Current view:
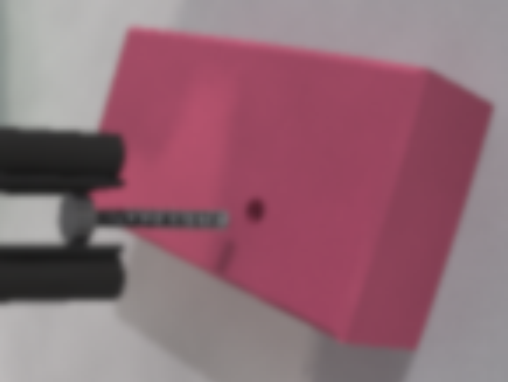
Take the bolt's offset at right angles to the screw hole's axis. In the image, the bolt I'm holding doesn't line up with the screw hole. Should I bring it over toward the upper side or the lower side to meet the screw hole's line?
upper
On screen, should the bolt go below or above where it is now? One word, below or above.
above
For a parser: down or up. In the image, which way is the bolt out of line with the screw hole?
down
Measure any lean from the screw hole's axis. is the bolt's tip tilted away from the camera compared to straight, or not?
no
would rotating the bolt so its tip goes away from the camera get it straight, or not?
yes
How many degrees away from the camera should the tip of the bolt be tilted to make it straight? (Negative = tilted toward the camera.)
8°
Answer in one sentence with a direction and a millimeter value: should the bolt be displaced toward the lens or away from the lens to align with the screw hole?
It should be displaced 2.9 mm toward the lens.
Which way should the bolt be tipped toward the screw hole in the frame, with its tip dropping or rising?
dropping
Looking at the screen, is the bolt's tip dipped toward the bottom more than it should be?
No
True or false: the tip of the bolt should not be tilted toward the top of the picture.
True
